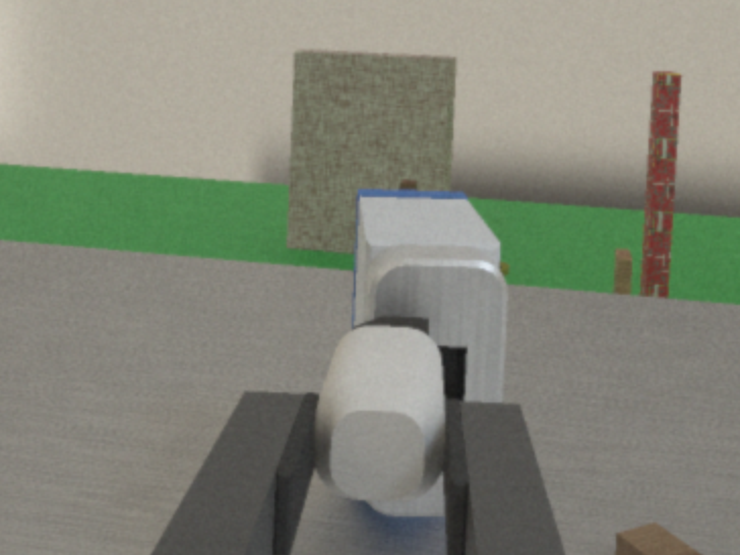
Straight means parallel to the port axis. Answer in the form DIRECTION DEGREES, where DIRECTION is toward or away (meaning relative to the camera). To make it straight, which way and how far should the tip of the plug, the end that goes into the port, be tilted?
toward 4.6

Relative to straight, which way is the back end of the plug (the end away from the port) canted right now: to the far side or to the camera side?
Camera side

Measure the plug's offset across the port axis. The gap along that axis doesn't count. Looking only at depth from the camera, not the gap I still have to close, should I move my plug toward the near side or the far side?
Toward the far side.

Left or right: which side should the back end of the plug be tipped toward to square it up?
Right

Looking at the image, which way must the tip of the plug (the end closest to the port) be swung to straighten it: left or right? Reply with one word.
left

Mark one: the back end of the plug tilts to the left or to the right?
left

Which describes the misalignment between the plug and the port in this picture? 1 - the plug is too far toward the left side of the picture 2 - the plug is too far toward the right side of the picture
1
